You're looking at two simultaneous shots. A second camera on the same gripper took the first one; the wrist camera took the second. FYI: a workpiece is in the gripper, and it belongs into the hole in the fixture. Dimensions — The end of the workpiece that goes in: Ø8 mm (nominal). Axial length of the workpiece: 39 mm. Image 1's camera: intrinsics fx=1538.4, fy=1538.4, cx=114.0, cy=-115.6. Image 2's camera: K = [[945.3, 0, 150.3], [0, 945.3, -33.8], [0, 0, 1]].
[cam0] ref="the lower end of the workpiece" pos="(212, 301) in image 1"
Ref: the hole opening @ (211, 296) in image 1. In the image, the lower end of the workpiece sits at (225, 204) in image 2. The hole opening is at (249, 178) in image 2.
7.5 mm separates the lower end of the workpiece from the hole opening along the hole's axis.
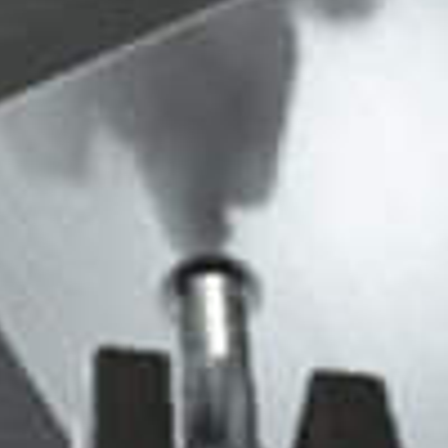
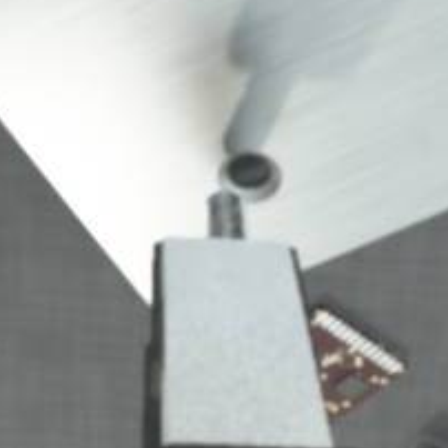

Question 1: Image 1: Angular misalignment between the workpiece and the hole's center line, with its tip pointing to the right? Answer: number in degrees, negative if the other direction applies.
0.0
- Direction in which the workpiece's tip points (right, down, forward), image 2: [0.05, -0.43, 0.90]
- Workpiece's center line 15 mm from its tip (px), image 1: (217, 387)
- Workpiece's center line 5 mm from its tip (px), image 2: (226, 223)
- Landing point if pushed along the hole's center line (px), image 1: (210, 263)

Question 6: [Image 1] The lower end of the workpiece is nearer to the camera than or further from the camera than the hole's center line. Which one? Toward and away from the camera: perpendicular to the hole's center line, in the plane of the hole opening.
Nearer
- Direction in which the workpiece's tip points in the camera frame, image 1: [0.02, -0.35, 0.94]
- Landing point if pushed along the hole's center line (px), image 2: (225, 179)
